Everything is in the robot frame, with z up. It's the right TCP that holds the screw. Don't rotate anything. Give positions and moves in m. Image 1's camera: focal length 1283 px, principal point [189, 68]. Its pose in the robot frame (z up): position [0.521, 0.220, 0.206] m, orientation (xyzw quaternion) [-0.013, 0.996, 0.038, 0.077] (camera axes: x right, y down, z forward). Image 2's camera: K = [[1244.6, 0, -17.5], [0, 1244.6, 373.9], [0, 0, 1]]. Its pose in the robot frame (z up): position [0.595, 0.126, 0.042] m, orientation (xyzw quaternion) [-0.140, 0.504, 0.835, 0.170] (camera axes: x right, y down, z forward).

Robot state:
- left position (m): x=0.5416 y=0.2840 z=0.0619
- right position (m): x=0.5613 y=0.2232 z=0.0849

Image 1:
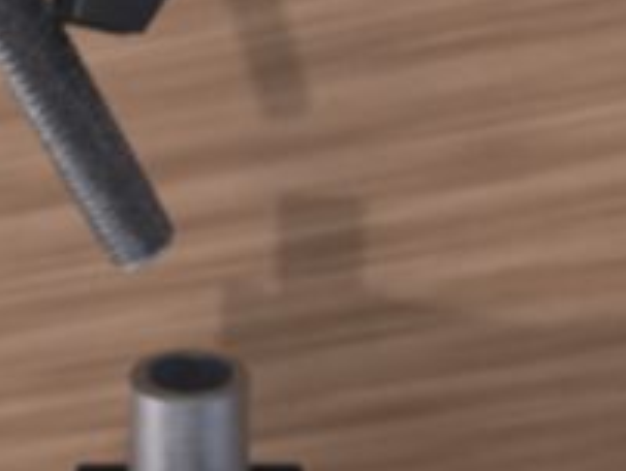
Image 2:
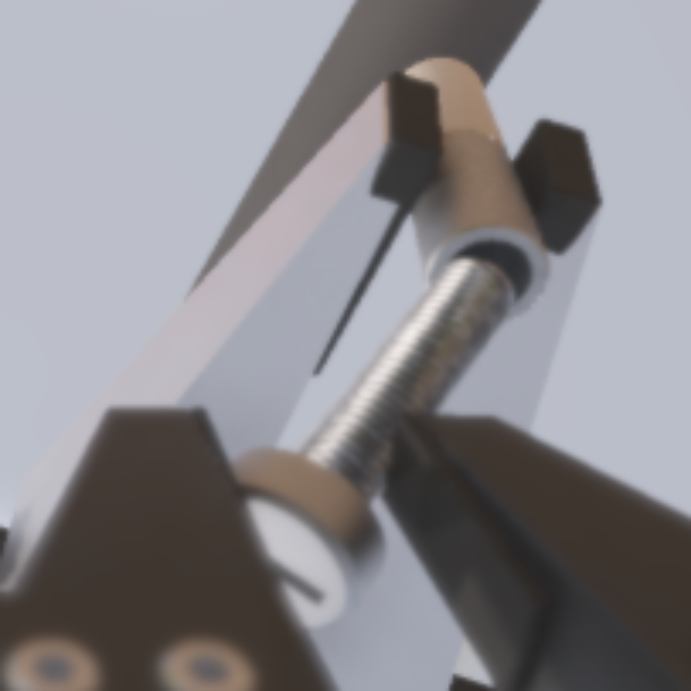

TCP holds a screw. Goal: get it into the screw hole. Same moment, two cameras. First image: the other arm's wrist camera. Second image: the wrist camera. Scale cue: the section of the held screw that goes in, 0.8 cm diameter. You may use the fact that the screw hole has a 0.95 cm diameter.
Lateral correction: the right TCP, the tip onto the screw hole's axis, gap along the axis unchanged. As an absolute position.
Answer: x=0.5558 y=0.2236 z=0.0880
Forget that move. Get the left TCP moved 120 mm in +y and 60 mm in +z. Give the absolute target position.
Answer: x=0.5416 y=0.4040 z=0.1219
